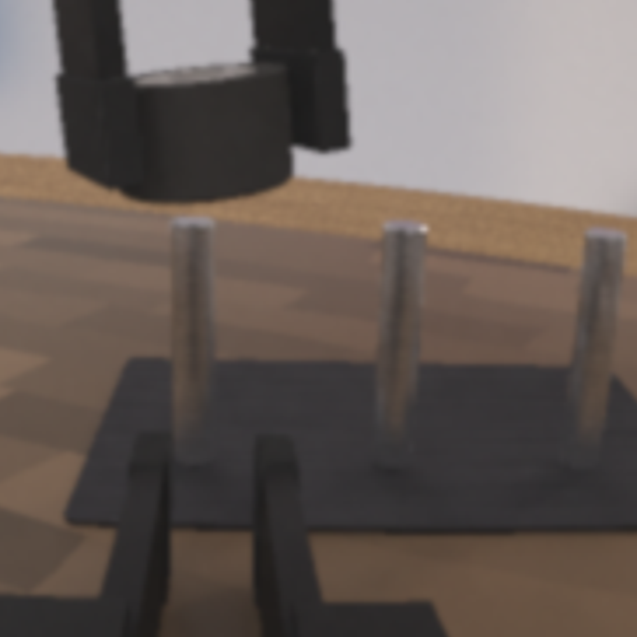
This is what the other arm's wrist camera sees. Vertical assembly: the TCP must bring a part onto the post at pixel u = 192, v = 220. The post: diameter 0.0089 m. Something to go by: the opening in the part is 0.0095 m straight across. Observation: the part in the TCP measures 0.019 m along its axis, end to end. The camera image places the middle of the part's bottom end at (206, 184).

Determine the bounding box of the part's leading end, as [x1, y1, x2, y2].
[118, 165, 294, 205]

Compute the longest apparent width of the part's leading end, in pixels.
176 px

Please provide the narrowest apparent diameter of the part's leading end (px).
36 px

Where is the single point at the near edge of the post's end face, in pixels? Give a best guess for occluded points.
(192, 224)

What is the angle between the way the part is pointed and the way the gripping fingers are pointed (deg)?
0 degrees

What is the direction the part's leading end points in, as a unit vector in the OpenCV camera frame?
[0.09, 0.92, 0.37]

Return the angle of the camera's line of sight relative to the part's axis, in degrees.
78 degrees

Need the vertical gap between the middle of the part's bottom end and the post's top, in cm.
1.18 cm

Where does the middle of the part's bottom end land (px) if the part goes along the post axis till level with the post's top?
(206, 251)

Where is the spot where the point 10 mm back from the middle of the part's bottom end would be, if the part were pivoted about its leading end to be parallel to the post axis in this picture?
(206, 125)

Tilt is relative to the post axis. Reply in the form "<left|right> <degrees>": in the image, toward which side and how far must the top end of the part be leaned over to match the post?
right 5

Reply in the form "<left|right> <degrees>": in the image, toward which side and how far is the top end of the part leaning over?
left 5

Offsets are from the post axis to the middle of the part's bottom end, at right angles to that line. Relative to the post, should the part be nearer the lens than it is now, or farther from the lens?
Farther

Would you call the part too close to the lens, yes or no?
Yes
